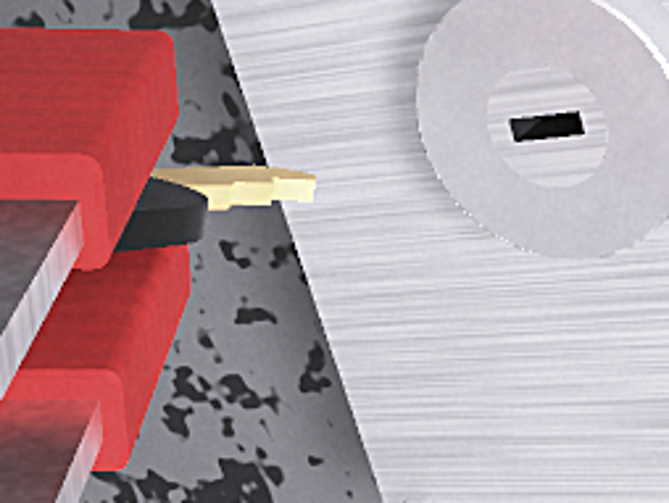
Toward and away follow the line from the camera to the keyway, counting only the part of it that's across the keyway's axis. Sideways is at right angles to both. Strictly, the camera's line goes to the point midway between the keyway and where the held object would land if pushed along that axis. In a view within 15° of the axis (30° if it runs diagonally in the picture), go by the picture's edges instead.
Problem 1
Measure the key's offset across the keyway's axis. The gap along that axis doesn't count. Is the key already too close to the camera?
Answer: No
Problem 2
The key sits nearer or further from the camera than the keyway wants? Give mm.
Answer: Further, 13 mm.
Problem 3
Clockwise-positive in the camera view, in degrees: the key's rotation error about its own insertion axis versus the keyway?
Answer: 17°
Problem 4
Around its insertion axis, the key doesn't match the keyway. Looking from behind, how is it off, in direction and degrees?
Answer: Clockwise by 17°
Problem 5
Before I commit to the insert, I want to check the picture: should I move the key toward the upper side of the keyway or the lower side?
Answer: Move it toward the lower side in the picture.
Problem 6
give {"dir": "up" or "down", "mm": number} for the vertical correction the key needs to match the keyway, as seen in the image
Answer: {"dir": "down", "mm": 11}
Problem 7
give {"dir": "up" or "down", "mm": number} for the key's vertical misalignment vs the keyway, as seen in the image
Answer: {"dir": "up", "mm": 11}
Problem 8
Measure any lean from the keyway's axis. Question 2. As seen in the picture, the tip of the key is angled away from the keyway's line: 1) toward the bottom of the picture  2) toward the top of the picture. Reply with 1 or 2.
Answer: 1
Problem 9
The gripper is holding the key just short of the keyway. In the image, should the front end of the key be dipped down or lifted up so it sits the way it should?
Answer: up
